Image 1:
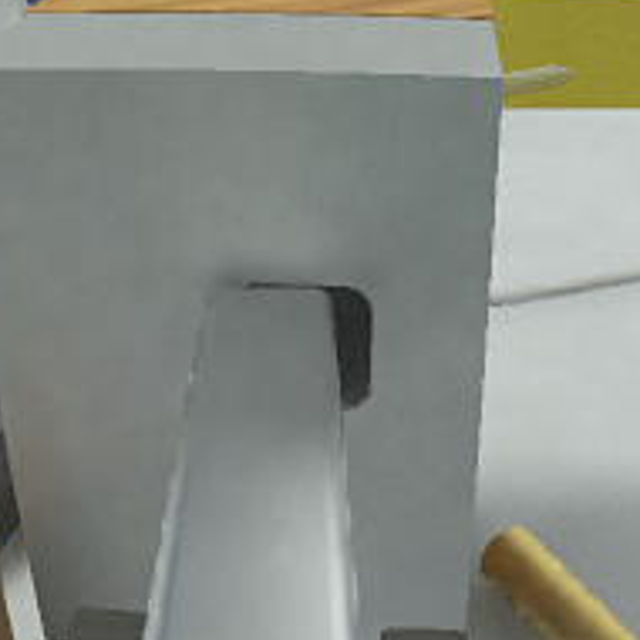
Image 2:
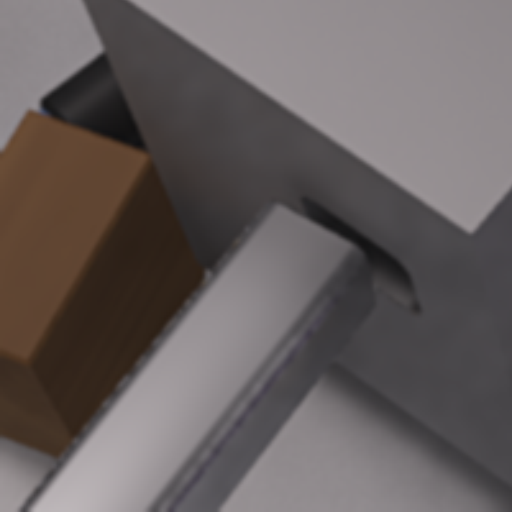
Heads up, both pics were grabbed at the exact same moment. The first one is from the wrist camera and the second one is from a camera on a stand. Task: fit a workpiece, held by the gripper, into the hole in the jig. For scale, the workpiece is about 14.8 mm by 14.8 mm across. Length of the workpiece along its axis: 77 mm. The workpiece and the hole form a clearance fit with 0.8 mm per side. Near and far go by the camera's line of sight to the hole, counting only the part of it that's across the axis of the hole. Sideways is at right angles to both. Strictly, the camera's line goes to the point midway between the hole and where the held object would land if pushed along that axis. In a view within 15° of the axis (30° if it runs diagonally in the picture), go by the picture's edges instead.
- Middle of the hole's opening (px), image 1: (300, 349)
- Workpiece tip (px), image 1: (268, 346)
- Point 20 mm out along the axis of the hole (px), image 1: (280, 446)
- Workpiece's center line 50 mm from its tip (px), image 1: (258, 606)
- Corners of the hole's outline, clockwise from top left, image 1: (227, 284), (370, 289), (369, 411), (233, 405)
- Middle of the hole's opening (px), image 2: (361, 257)
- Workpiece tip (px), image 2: (323, 252)
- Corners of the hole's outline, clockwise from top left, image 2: (298, 191), (405, 265), (423, 321), (319, 249)
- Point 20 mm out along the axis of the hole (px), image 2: (248, 385)
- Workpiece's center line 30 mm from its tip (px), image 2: (166, 452)
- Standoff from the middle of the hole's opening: 3 mm
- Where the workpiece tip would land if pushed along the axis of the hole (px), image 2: (338, 236)
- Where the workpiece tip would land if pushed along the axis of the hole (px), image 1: (271, 335)
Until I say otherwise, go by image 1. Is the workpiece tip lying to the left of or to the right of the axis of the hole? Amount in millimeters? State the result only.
Left, 4 mm
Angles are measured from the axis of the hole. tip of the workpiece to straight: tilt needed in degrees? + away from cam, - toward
-7°
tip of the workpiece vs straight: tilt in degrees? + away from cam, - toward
+7°
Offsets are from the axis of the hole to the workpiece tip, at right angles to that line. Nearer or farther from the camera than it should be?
nearer
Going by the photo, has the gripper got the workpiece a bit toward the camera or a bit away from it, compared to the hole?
A bit toward the camera, 1 mm.
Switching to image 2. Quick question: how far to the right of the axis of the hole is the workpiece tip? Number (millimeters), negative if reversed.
-4
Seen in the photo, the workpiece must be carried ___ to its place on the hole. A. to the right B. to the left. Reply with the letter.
A
